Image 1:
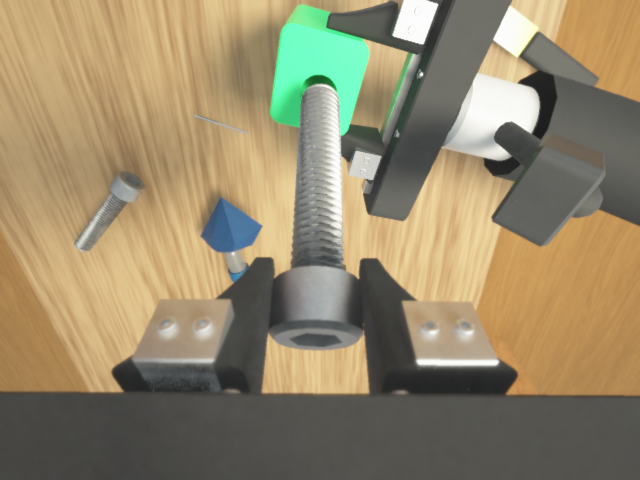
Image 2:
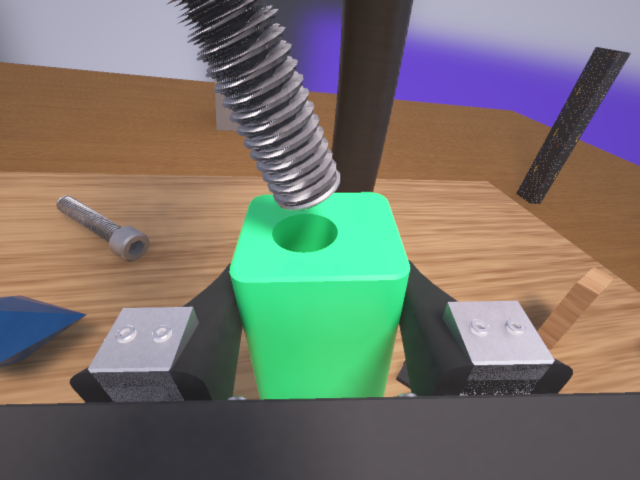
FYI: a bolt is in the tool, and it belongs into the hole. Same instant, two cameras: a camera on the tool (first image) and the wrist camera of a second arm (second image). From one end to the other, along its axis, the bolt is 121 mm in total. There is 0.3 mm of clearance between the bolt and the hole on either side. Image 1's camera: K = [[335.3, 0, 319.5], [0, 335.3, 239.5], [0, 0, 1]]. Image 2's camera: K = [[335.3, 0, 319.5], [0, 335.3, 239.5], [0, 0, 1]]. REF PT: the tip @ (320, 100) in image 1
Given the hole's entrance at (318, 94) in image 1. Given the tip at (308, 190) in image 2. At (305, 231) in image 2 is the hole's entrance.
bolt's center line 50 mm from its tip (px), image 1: (318, 174)
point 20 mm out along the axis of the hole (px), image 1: (318, 106)
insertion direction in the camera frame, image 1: [0.00, -0.63, 0.78]
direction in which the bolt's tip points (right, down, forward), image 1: [0.01, -0.86, 0.52]
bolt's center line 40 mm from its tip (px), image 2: (238, 39)
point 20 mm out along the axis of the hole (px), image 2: (302, 173)
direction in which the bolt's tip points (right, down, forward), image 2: [0.35, 0.70, 0.62]
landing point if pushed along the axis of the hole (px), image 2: (310, 232)
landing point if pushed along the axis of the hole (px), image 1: (320, 91)
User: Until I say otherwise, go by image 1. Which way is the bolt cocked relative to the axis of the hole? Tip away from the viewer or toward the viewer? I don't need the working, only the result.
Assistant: toward
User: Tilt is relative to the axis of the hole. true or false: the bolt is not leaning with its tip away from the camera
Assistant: true
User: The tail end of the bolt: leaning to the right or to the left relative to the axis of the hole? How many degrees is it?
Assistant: left, 1°
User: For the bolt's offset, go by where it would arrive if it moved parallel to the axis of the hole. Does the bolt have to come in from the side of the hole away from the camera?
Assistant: No
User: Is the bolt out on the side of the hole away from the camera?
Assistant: No
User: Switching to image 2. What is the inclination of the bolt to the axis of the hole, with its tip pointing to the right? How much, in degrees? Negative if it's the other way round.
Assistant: 20
